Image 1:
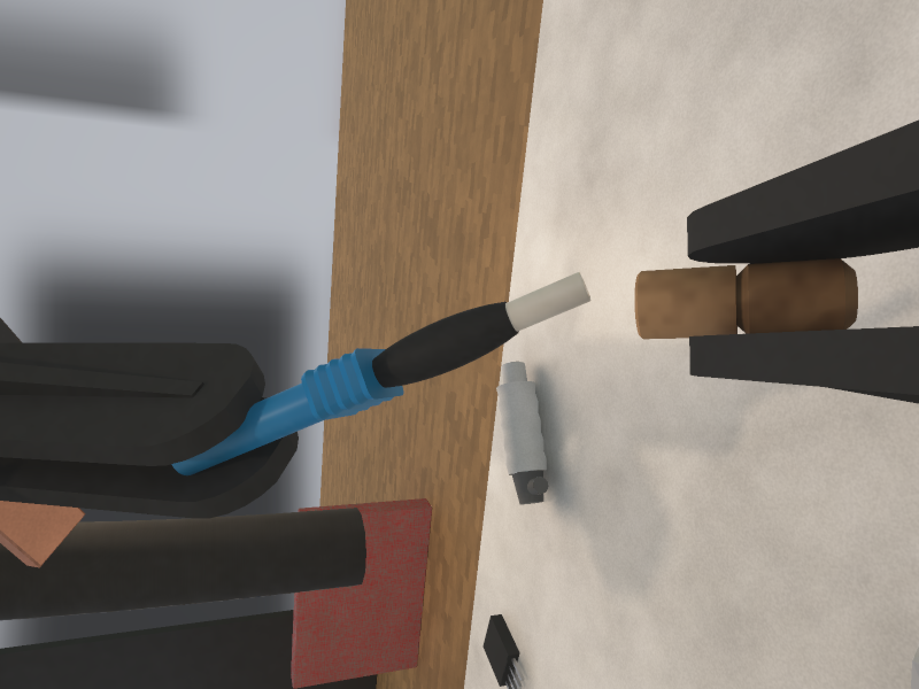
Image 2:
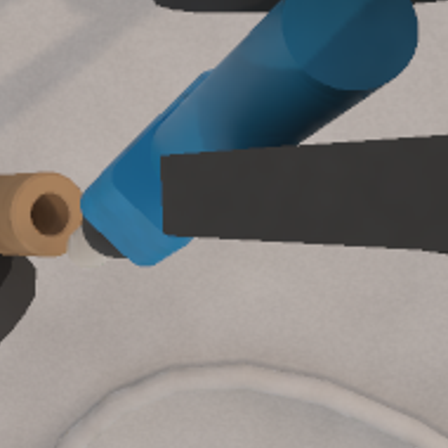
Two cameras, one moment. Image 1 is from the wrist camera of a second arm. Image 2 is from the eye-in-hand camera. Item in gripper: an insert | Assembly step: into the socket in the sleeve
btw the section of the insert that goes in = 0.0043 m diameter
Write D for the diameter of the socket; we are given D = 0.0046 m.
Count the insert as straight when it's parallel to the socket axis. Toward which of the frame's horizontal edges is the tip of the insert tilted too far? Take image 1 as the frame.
Toward the top edge

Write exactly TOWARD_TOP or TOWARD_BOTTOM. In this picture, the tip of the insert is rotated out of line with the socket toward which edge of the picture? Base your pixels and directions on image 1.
TOWARD_TOP

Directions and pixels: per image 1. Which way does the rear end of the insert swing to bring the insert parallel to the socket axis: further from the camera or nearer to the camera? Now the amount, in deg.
9 degrees further

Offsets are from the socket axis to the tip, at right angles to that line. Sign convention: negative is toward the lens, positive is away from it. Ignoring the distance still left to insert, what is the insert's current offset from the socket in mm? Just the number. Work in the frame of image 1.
-2

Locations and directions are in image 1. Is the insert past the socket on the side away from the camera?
No
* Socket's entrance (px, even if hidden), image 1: (639, 305)
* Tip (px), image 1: (585, 286)
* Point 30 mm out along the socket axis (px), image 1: (438, 313)
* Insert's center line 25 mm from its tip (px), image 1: (424, 354)
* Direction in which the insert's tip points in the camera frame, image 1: [0.89, -0.37, -0.27]
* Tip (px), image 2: (87, 248)
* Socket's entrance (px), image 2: (51, 214)
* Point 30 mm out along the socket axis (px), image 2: (224, 215)
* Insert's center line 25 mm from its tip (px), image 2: (143, 201)
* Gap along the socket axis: 7 mm
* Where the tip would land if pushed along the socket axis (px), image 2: (54, 246)
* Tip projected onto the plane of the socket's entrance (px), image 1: (636, 283)
